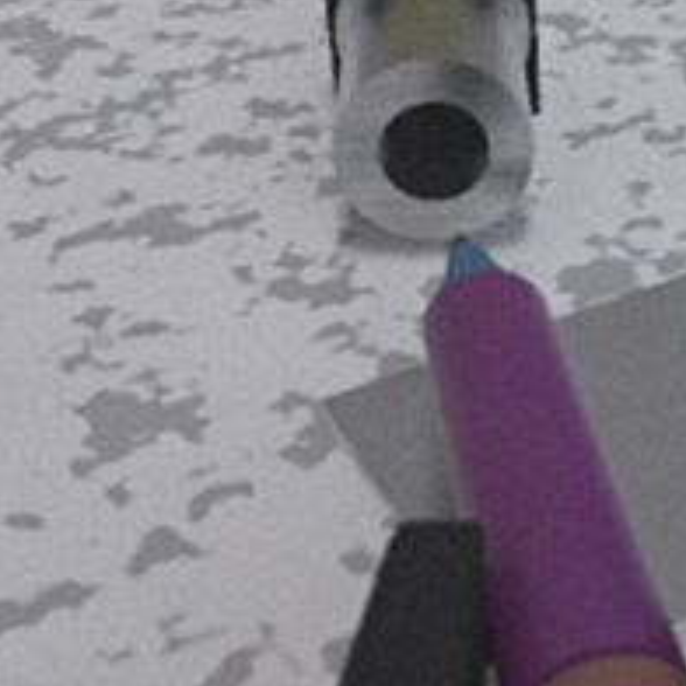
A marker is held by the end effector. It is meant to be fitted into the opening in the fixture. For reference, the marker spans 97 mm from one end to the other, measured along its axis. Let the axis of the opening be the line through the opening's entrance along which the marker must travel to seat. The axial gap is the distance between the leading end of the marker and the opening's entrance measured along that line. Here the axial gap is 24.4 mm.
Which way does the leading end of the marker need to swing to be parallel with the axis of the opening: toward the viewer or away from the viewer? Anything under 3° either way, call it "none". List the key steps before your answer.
If it were straight, the marker would be seen about 31° from end-on
It's seen about 27° from end-on
Its tail end leans 31 - 27 = 4° toward the viewer, so its leading end points away from the viewer
Answer: Toward
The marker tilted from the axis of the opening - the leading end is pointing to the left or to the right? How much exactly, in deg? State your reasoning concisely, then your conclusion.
Leading end at x=459, y=238
50 mm back along its center line: x=524, y=453
If it were straight, that would be at x=469, y=485
The difference has a component of 55.7 px to the right
At about 9.8 px/mm, that's 55.7 / 9.8 = 5.7 mm
Its tail end leans asin(5.7 / 50) = 7° that way, so its leading end points to the left
Answer: Left, 7°
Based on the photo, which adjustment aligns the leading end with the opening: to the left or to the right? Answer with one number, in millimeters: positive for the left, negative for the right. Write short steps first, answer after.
Leading end at x=459, y=238, opening at x=434, y=152
Gap along the axis ≈ 24.4 mm
Pushed straight in, it lands at x=456, y=154
Its miss has a component of 22.6 px to the right
Scale that way ≈ 6.78 px/mm
Offset = 22.6 / 6.78 = 3.3 mm
Answer: 3.3
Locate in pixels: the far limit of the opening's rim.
x=435, y=201
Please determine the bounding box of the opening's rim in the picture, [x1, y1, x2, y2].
[377, 101, 490, 201]
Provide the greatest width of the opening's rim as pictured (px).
113 px
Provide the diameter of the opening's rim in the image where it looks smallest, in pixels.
100 px
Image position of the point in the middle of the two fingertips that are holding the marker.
x=593, y=592
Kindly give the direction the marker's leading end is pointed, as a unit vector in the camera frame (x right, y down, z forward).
[-0.23, -0.43, 0.87]
